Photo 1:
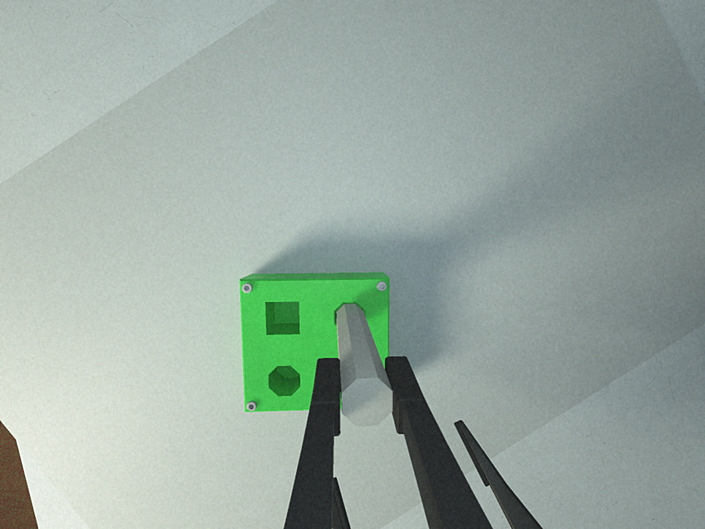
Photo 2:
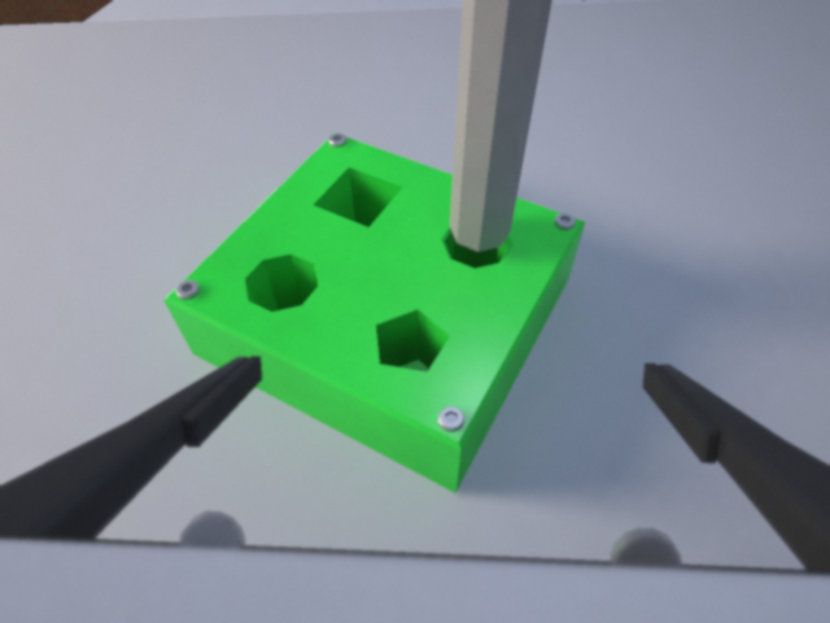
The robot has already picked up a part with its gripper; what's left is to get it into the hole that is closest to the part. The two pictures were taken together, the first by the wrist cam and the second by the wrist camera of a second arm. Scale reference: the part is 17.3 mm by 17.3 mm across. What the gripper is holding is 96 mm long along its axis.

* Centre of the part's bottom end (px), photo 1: [350, 317]
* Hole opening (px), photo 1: [349, 317]
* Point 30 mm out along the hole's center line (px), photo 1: [351, 330]
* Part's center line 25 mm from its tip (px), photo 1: [352, 330]
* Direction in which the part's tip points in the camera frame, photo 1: [-0.07, -0.13, 0.99]
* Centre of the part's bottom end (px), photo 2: [480, 228]
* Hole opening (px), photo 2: [477, 241]
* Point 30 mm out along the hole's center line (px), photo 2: [484, 165]
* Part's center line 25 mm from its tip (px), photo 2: [487, 166]
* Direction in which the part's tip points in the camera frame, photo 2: [0.01, 0.56, 0.83]
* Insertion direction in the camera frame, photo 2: [0.01, 0.60, 0.80]
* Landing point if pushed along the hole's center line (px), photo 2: [479, 239]
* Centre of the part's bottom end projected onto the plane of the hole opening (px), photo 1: [349, 315]
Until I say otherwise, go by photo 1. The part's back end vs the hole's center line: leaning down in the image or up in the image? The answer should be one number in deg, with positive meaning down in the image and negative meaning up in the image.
2
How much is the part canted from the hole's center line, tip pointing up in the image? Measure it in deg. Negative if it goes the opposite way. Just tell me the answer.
2
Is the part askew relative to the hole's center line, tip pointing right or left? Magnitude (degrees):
1° left
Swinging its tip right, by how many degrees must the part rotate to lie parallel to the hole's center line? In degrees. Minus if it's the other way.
1
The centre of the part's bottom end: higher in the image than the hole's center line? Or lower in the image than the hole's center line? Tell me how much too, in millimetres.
1.3 mm higher
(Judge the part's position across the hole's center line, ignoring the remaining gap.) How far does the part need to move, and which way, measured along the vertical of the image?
1.3 mm toward the bottom
